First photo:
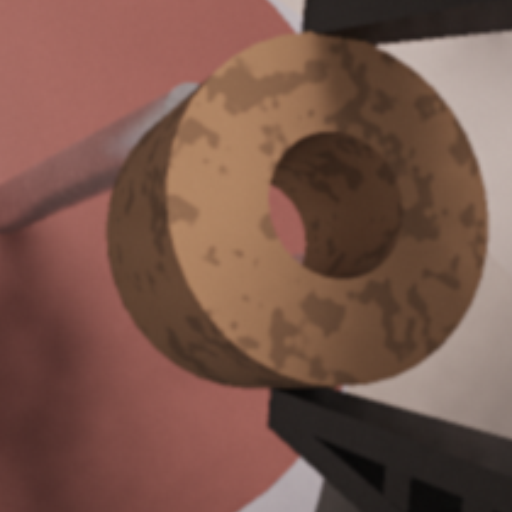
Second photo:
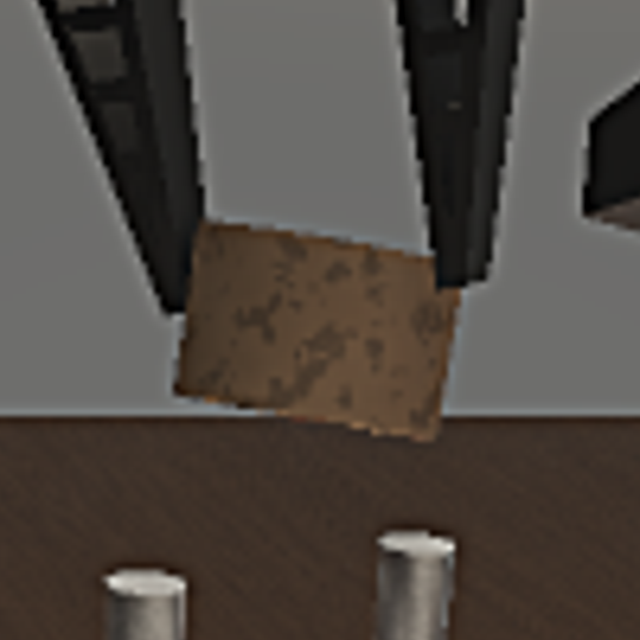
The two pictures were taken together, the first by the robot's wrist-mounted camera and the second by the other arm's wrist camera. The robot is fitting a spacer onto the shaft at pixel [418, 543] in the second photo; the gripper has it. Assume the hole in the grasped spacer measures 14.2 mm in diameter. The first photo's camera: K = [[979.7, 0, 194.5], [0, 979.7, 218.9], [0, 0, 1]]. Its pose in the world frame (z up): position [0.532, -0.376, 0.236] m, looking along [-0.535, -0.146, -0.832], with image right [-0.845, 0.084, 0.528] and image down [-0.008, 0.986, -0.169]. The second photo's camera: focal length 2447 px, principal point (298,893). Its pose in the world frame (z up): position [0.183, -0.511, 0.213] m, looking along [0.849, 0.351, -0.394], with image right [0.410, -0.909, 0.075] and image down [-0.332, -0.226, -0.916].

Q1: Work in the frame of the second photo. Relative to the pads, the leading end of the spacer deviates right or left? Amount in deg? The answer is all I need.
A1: left, 12°
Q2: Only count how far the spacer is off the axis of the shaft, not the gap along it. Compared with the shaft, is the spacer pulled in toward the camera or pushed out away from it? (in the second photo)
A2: Pushed out
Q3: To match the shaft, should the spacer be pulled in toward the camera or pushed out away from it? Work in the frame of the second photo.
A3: Pulled in
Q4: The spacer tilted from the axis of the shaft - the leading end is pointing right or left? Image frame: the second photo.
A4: left
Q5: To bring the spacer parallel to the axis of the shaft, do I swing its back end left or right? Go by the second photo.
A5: left
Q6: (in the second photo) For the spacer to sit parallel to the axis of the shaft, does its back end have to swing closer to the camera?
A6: yes
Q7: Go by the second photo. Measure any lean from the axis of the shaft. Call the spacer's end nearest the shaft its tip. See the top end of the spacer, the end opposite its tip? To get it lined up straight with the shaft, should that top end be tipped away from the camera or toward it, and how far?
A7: Toward the camera, 11 degrees.
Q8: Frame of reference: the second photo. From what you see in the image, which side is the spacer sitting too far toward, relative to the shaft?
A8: The left
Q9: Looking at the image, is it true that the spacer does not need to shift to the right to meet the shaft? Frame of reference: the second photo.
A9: No
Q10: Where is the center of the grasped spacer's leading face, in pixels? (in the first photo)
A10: (249,238)
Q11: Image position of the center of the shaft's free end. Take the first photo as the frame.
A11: (195,117)
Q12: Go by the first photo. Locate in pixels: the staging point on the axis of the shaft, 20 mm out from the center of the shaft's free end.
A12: (289,71)
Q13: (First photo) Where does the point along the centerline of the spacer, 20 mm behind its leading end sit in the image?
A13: (330,207)
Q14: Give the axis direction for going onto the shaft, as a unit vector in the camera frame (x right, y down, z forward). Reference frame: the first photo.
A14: [-0.53, 0.17, 0.83]
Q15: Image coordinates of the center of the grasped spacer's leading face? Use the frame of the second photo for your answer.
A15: (304,416)
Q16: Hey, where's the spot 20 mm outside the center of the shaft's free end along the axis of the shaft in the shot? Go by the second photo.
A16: (433,384)
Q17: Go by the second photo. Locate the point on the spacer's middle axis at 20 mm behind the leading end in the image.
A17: (330,256)
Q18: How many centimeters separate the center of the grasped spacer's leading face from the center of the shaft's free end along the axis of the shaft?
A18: 1.28 cm
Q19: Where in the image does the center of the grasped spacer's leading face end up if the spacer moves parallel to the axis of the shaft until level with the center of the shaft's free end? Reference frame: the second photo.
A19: (296,515)
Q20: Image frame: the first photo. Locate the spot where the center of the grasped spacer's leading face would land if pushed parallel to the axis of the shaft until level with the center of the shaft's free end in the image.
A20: (190,254)
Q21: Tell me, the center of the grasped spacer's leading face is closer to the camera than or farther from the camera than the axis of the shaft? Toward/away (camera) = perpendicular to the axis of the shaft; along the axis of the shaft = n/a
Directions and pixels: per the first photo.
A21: closer
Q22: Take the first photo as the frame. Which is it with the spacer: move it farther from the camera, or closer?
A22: Move it farther from the camera, 8.1 mm.
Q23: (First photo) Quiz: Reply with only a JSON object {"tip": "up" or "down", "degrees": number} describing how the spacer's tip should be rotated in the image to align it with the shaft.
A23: {"tip": "up", "degrees": 4}
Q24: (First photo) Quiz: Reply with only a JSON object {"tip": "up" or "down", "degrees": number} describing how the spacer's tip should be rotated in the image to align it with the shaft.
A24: {"tip": "up", "degrees": 4}
